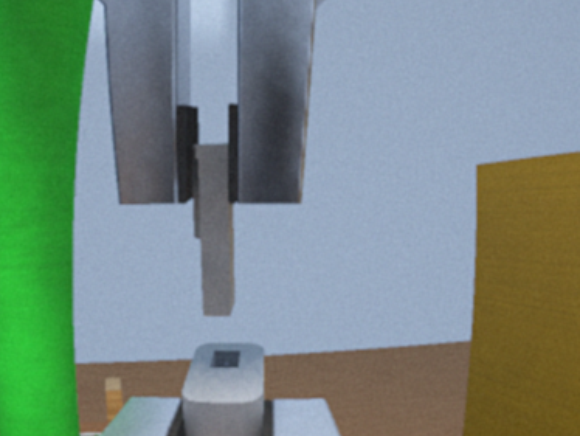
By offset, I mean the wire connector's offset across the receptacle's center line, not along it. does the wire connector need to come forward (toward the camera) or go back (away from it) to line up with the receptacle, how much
back, 2.5 mm
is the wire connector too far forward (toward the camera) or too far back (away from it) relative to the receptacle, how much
too far forward, 2.5 mm
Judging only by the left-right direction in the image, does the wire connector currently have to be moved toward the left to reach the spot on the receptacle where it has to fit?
No
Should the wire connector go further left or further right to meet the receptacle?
right
